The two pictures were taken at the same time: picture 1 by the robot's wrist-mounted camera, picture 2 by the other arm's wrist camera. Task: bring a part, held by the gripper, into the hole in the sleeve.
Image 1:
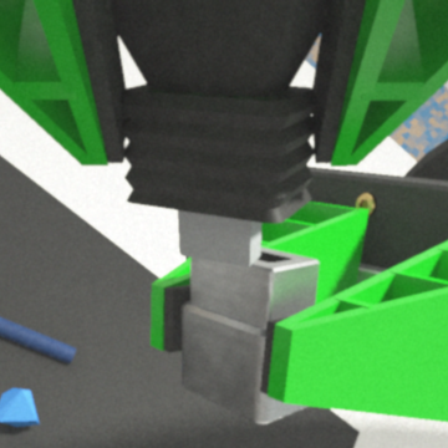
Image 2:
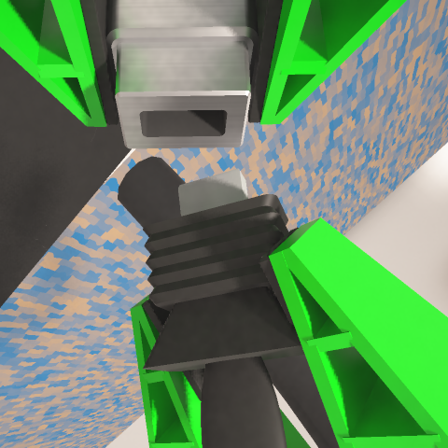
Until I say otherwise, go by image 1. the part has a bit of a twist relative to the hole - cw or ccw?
ccw

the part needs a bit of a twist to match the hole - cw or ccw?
cw

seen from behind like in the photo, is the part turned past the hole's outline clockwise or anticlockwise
anticlockwise

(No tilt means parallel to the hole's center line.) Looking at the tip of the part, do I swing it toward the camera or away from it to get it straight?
Toward

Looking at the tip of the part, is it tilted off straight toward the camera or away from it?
Away

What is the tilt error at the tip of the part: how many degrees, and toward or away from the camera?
9° away from the camera

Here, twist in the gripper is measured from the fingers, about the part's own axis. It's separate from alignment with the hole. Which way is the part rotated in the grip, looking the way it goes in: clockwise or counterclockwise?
clockwise

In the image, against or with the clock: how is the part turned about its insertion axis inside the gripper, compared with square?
with the clock

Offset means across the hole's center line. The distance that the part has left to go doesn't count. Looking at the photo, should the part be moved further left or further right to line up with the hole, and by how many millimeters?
Further right, 5 mm

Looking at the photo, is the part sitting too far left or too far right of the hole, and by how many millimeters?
Too far left, 5 mm

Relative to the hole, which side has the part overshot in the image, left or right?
Left

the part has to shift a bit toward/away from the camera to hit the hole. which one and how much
away, 11 mm

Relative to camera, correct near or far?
Far
